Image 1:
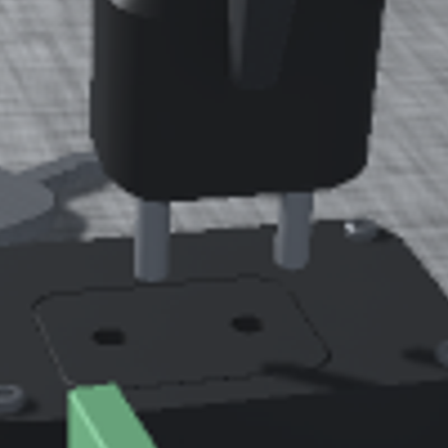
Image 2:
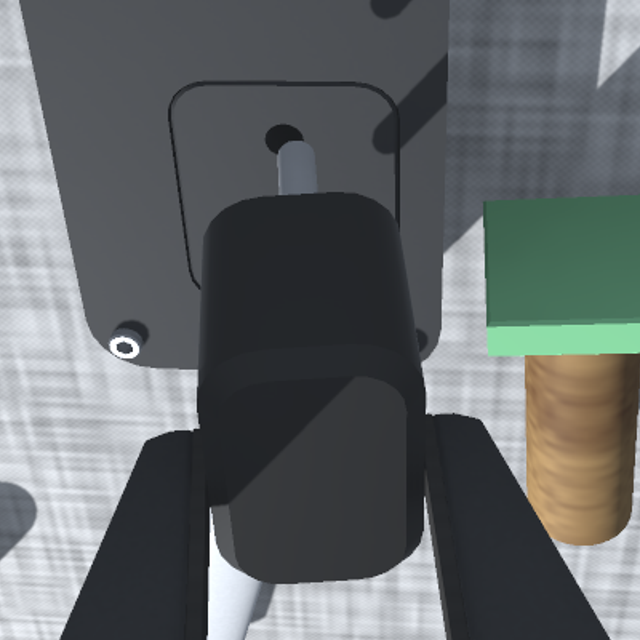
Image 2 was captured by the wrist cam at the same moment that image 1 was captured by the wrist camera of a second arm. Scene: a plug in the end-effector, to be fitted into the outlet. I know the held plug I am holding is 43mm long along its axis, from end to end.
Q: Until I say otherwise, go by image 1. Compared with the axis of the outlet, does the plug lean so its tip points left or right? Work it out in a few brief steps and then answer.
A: Tip at [221, 269]
20 mm back along its center line: [229, 132]
If it were straight, that would be at [224, 122]
The difference has a component of 5.3 px right
At about 8.0 px/mm, that's 5.3 / 8.0 = 0.7 mm
Its back end leans asin(0.7 / 20) = 2° that way, so its tip points left
So: Left
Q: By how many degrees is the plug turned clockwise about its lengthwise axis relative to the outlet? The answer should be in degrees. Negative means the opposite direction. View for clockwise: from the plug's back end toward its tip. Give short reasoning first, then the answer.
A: Across its tip, its midline runs from [134, 276] to [306, 261]
Matched to the outlet, that would run from [134, 276] to [306, 261]
So it's rolled about 0°
So: 0
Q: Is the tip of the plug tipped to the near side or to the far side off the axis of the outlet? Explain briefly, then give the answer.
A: If it were straight, the plug would be seen about 65° from end-on
It's seen about 58° from end-on
Its back end leans 65 - 58 = 7° to the near side, so its tip points to the far side
So: Far side
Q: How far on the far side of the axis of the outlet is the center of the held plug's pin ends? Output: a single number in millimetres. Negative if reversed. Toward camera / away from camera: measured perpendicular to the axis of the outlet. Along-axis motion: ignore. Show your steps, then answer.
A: Image 1: tip at [221, 269], outlet at [179, 330]
Image 2: tip at [299, 216], outlet at [288, 200]
Let g be the gap along the axis, d the offset away from image 1's camera, and s the offset to the right in image 1
s ≈ 5.4 mm
In image 1 it looks 8.1 mm out along the axis: 0.89 g + 0.45 d = 8.1
In image 2 it looks 1.7 mm across the axis (right is positive): -1.0 d + 0.07 s = 1.7
Solving: g = 9.8 mm, d = -1.3 mm
So: -1.3
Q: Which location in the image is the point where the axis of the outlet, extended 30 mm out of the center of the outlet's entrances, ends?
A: [182, 115]
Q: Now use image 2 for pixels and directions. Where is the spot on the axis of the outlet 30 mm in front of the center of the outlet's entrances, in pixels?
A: [261, 359]
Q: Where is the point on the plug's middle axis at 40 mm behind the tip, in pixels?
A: [315, 465]
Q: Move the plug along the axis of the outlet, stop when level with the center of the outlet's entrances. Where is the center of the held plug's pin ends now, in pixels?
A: [307, 170]
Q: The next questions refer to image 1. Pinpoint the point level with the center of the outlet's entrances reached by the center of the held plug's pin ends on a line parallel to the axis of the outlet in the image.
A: [220, 336]
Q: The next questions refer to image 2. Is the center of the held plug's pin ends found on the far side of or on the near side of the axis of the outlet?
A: Near side
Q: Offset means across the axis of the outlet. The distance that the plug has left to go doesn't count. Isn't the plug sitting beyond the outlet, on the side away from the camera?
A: No
